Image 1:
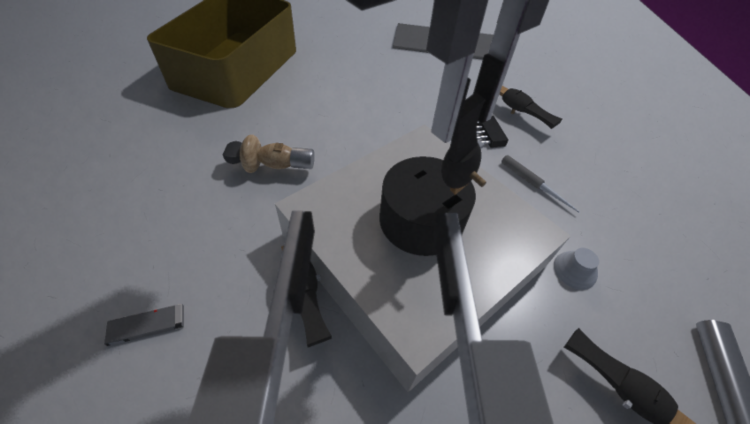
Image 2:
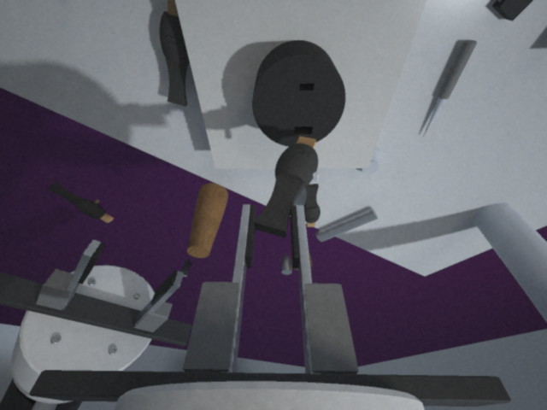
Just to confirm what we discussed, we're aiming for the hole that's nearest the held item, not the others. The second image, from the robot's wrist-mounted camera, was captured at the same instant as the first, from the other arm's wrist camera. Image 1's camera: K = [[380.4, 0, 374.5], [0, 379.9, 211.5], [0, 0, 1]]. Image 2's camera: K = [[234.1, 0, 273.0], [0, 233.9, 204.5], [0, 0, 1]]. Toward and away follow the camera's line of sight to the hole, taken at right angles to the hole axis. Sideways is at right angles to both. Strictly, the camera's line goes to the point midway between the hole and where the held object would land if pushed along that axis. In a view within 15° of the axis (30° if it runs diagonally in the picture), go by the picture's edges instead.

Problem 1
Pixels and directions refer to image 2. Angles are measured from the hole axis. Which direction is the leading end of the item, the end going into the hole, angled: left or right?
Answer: right

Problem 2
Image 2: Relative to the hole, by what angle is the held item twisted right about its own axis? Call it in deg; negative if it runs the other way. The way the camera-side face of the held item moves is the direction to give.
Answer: +1

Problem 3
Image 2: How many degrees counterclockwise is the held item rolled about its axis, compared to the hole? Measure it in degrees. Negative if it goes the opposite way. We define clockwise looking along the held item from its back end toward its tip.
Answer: -1

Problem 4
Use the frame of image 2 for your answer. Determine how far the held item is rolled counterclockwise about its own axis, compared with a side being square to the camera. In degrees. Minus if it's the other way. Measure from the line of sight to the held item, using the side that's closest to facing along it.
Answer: +13
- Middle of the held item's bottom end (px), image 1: (459, 187)
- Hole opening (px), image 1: (452, 201)
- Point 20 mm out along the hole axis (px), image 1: (458, 181)
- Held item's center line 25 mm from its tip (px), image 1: (461, 167)
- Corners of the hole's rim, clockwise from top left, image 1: (441, 203), (455, 194), (462, 199), (448, 209)
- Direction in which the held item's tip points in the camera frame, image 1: [0.16, 0.39, 0.91]
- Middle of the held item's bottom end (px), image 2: (307, 140)
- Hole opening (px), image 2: (303, 130)
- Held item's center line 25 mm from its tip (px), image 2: (298, 162)
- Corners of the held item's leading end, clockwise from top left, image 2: (300, 136), (315, 139), (315, 144), (299, 141)
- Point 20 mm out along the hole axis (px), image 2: (305, 145)
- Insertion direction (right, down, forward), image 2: [0.01, -0.72, 0.69]
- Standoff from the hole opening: 13.1 mm
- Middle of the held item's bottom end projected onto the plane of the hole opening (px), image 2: (306, 130)
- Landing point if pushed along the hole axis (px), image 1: (454, 200)

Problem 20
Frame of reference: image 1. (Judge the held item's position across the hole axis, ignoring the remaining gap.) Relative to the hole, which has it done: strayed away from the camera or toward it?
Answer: away

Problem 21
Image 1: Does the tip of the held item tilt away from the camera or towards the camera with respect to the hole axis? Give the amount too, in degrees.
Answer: 18 degrees away

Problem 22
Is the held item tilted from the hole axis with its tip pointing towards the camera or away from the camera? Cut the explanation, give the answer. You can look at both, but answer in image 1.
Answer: Away
